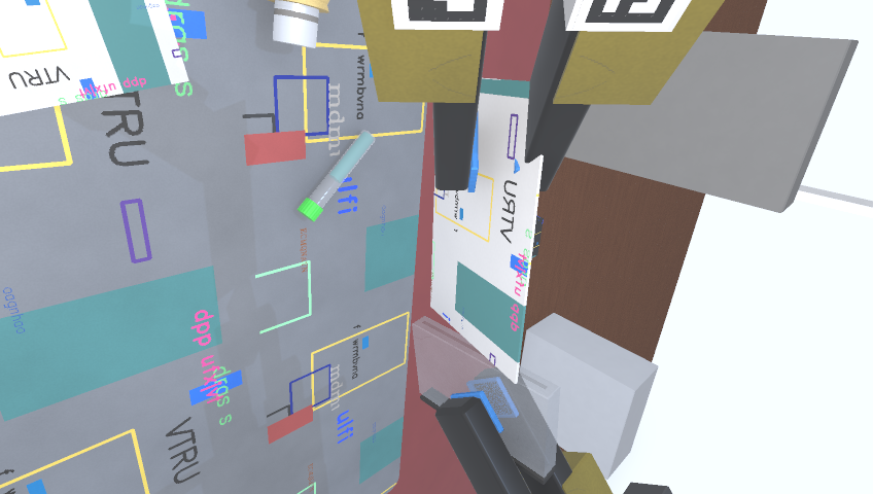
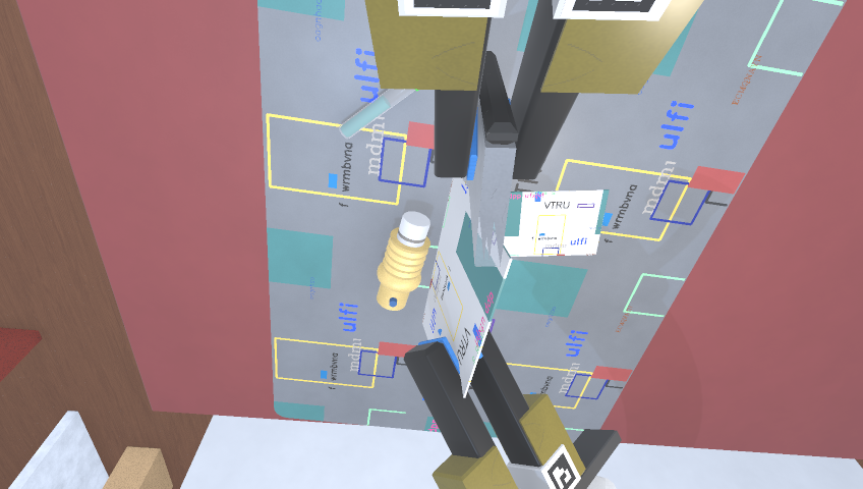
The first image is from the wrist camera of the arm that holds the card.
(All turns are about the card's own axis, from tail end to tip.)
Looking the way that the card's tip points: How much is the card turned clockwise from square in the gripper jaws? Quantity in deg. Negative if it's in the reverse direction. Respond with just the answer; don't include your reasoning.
-29.9
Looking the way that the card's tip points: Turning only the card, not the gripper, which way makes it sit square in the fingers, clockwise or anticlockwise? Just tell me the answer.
Clockwise
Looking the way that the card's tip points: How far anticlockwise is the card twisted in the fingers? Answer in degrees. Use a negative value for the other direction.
29.9
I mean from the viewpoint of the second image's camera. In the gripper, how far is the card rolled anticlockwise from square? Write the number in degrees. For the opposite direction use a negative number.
-29.9
